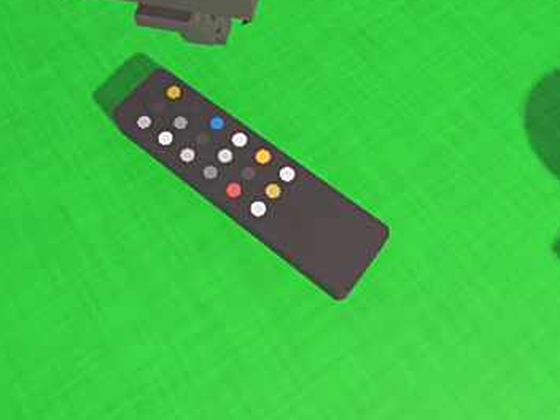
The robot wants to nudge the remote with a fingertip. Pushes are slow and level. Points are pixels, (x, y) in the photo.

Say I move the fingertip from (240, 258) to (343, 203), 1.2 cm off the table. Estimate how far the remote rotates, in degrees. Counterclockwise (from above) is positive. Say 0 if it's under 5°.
29
